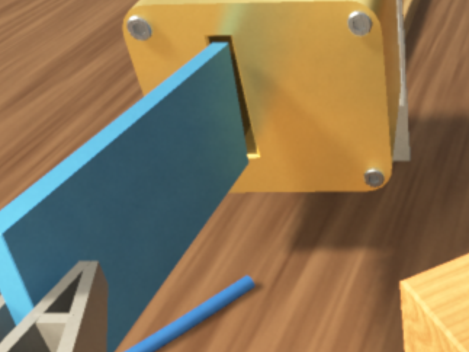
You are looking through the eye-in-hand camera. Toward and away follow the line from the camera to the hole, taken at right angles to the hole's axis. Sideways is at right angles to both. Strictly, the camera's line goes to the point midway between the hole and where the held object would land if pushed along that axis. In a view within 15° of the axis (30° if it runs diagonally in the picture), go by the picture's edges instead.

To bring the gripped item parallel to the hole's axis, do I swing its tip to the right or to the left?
Left
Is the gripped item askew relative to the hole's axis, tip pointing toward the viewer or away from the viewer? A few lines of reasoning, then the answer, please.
Tip at [231, 105]
50 mm back along its center line: [158, 186]
If it were straight, that would be at [178, 211]
The difference has a component of 12.7 px toward the viewer
At about 3.49 px/mm, that's 12.7 / 3.49 = 3.6 mm
Its back end leans asin(3.6 / 50) = 4° that way, so its tip points away from the viewer
So: Away
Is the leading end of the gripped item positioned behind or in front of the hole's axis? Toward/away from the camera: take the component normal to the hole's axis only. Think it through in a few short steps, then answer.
Tip at [231, 105], hole at [233, 100]
Gap along the axis ≈ 4.7 mm
Pushed straight in, it lands at [235, 98]
Its miss has a component of 3.0 px toward the viewer
Scale that way ≈ 3.07 px/mm
Offset = 3.0 / 3.07 = 1.0 mm
So: In front
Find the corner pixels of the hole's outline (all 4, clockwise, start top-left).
[207, 37], [230, 37], [257, 155], [236, 155]
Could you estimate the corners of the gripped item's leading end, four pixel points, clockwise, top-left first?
[212, 42], [228, 42], [249, 162], [234, 162]
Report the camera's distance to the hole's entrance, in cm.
20.3 cm
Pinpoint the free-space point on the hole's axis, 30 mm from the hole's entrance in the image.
[205, 156]
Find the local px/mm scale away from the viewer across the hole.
3.1
